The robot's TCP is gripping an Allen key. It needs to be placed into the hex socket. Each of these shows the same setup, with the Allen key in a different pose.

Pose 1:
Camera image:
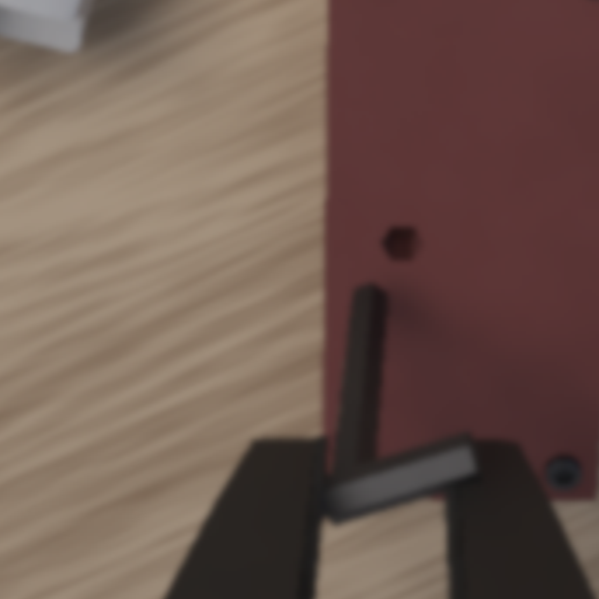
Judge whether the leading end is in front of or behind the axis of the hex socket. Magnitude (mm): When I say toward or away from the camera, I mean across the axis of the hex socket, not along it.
behind, 6 mm
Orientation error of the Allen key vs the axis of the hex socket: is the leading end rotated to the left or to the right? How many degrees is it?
right, 1°
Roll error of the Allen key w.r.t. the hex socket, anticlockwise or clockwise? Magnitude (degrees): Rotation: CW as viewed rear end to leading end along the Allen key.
anticlockwise, 22°
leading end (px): [369, 298]

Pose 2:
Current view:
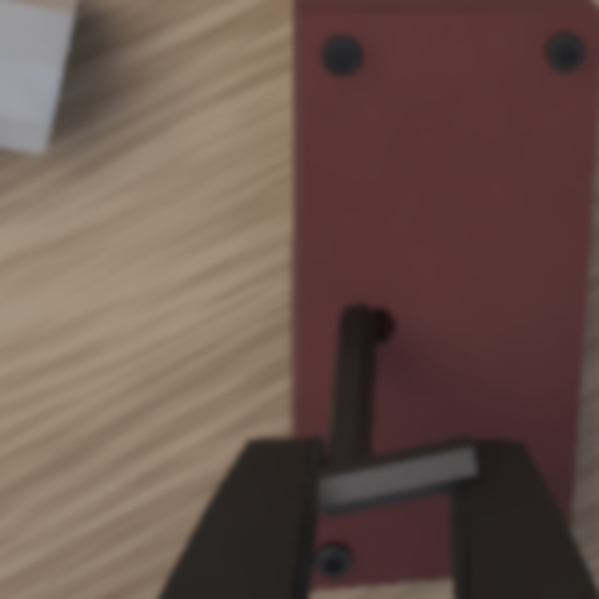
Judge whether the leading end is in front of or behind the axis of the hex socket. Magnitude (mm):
in front, 2 mm
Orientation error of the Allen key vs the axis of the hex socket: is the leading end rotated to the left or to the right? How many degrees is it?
right, 8°
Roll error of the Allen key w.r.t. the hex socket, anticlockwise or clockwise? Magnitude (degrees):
anticlockwise, 14°
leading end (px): [357, 319]

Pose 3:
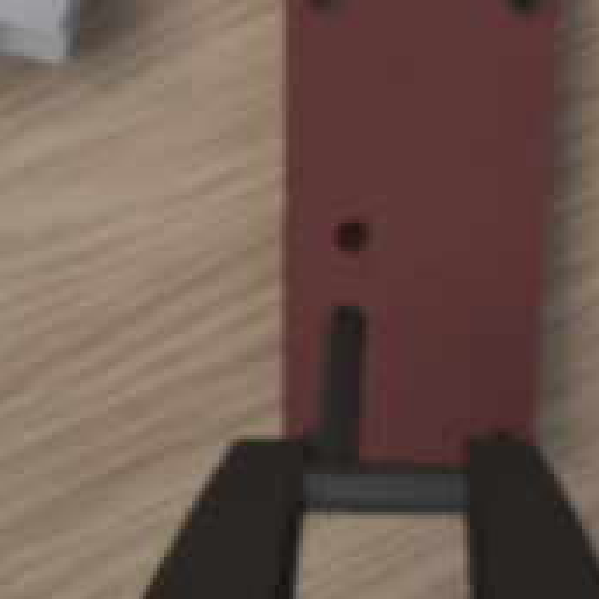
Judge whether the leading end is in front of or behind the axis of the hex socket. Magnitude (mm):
0 mm
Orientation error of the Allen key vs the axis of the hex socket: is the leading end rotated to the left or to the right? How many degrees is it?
0°
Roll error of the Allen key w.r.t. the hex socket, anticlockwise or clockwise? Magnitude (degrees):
0°
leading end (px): [345, 319]

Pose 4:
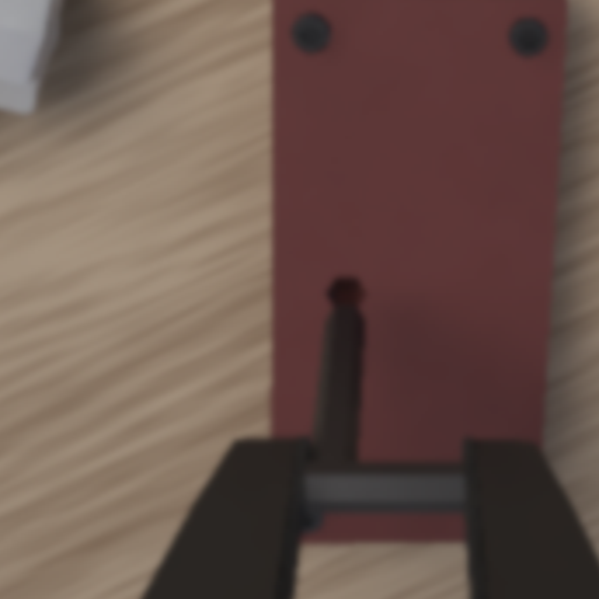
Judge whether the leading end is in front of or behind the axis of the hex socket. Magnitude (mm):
in front, 2 mm
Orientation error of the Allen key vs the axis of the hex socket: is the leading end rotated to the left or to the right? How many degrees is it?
right, 2°
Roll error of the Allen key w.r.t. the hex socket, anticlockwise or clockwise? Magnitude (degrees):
anticlockwise, 1°
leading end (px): [345, 319]

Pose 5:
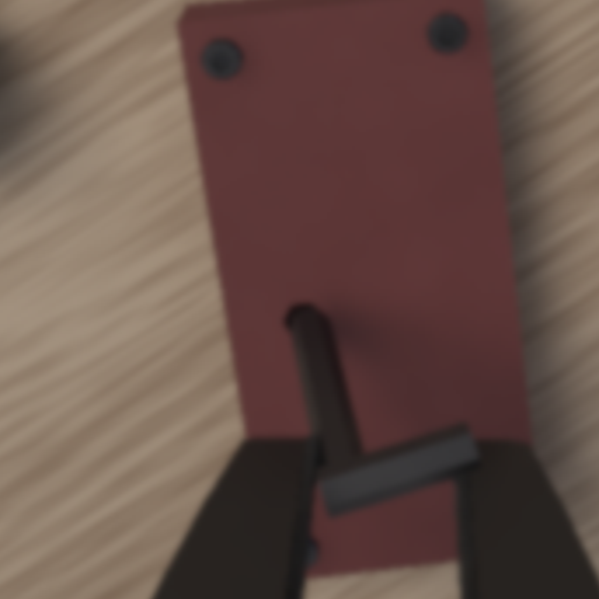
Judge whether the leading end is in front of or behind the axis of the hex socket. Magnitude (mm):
in front, 2 mm
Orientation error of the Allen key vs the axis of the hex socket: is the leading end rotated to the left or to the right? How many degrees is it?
left, 9°
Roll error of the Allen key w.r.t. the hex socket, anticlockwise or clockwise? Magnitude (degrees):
anticlockwise, 7°
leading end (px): [309, 323]

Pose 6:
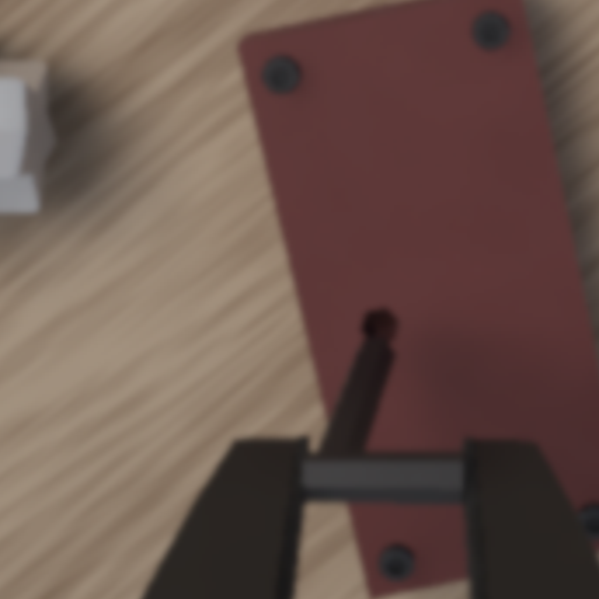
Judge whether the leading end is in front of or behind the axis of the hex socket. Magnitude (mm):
0 mm
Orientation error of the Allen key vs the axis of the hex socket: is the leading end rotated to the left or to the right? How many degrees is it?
right, 4°
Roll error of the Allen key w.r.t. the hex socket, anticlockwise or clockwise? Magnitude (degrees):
clockwise, 11°
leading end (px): [375, 353]

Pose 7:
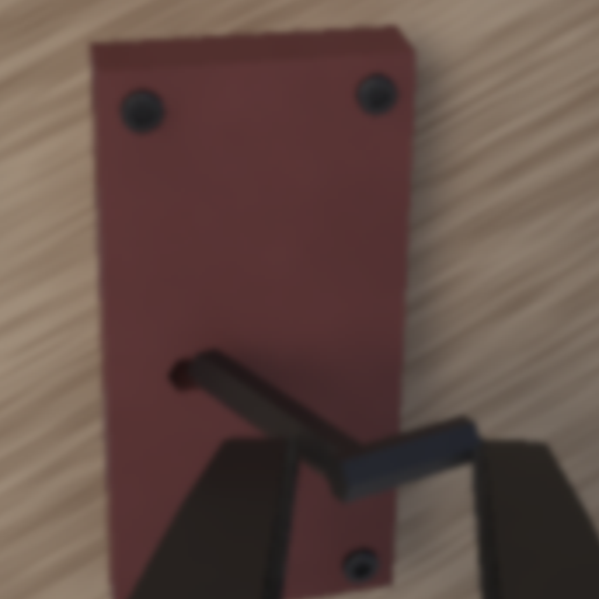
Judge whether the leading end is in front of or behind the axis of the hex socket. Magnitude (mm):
in front, 1 mm
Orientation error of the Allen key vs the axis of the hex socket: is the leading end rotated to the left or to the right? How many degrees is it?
left, 18°
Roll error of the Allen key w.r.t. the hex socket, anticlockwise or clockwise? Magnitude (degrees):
0°
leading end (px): [206, 366]

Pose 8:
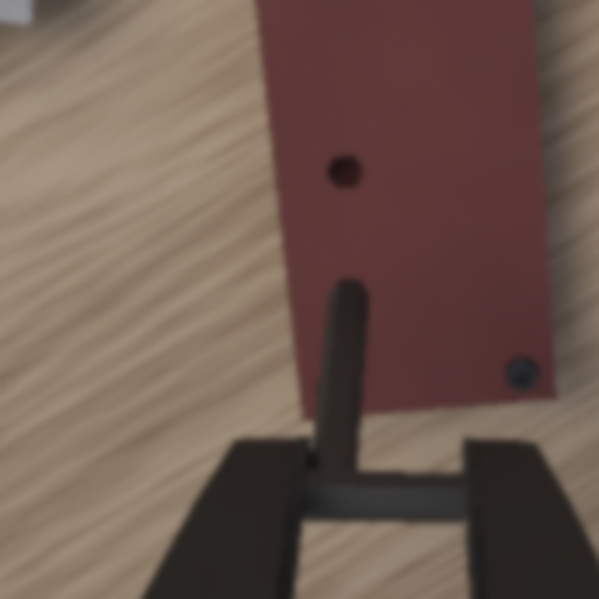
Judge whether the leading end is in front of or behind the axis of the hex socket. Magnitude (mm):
behind, 7 mm
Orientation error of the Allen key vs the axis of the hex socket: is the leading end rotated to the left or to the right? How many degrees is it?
0°
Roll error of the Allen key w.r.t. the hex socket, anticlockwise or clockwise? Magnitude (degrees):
clockwise, 6°
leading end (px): [349, 293]
